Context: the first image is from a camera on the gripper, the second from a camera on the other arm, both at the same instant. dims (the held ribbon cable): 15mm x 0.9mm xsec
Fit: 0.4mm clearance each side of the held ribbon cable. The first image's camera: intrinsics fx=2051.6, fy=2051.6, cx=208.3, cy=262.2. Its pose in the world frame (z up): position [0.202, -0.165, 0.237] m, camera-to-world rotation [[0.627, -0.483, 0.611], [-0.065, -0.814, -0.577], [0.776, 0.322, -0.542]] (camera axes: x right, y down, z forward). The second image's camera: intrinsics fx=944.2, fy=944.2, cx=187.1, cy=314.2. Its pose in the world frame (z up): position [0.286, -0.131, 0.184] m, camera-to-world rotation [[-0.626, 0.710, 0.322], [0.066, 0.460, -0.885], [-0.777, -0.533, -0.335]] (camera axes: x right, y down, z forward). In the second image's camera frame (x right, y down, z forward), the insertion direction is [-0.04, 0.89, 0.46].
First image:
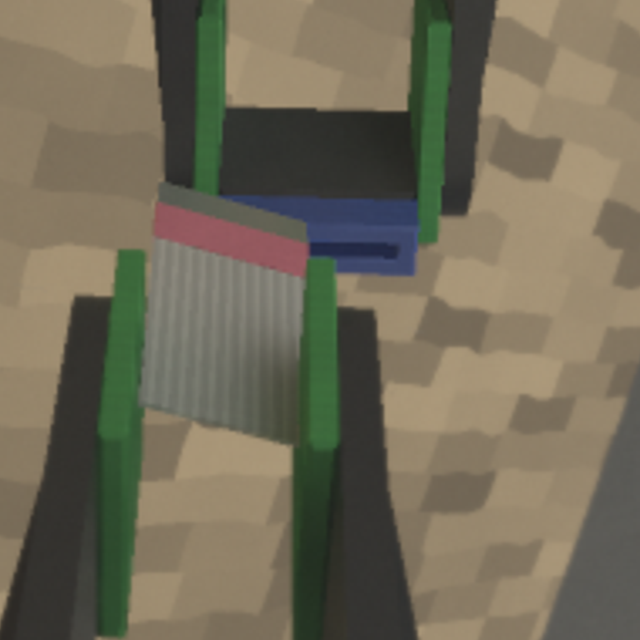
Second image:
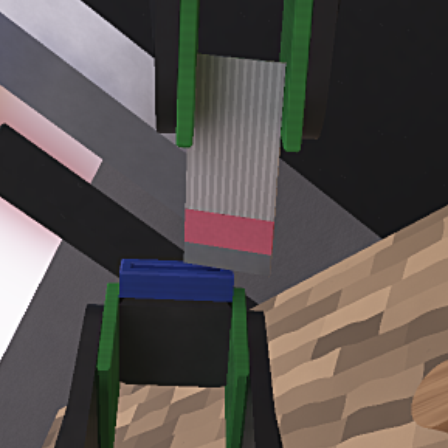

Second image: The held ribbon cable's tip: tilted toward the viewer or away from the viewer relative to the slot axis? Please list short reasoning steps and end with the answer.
Tip at (226, 268)
30 mm back along its center line: (235, 95)
If it were straight, that would be at (238, 92)
The difference has a component of 2.8 px toward the viewer
At about 1.62 px/mm, that's 2.8 / 1.62 = 1.7 mm
Its back end leans asin(1.7 / 30) = 3° that way, so its tip points away from the viewer
=> Away

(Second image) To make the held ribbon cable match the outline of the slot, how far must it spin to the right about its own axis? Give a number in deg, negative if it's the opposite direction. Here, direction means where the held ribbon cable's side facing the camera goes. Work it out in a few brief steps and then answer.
Across its tip, its midline runs from (184, 261) to (269, 275)
Matched to the slot, that would run from (182, 267) to (270, 269)
So it's rolled about 17° to the left
=> +17

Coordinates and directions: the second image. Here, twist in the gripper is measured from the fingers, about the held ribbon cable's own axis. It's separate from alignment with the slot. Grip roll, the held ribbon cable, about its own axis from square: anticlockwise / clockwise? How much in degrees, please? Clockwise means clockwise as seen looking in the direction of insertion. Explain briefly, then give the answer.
Across its tip, its midline runs from (184, 261) to (269, 275)
Square in the fingers, that would run from (182, 266) to (270, 269)
So it's rolled about 15° clockwise
=> 15° clockwise

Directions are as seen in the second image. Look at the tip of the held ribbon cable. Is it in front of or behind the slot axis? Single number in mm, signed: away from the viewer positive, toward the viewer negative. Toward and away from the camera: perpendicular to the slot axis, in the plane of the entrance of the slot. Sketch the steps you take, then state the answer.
The second image: tip at (226, 268), slot at (177, 266)
The first image: tip at (232, 205), slot at (316, 250)
Let g be the gap along the axis, d the offset away from the second image's camera, and s the offset to the right in the second image
s ≈ 8.7 mm
In the second image it looks 0.1 mm out along the axis: 0.91 g + 0.41 d - 0.01 s = 0.1
In the first image it looks -4.4 mm out along the axis: 0.58 g + 0.82 d - 0.06 s = -4.4
Solving: g = 3.4 mm, d = -7.2 mm
=> -7.2

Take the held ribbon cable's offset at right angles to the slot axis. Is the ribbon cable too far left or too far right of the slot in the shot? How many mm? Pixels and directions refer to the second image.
Right, 8.7 mm

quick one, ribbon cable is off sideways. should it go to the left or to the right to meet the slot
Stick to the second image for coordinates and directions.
to the left
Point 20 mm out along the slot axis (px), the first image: (316, 375)
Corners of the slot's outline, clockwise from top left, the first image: (237, 241), (395, 246), (394, 260), (237, 255)
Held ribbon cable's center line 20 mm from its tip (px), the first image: (228, 320)
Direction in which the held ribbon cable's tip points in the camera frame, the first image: [0.02, -0.53, 0.85]
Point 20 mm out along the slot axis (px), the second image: (181, 158)
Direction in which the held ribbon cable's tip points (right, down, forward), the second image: [-0.02, 0.86, 0.51]
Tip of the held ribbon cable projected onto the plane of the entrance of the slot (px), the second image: (225, 287)
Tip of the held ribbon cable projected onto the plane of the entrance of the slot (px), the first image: (233, 185)

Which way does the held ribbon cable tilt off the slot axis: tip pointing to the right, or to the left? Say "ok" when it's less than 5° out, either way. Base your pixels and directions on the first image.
ok
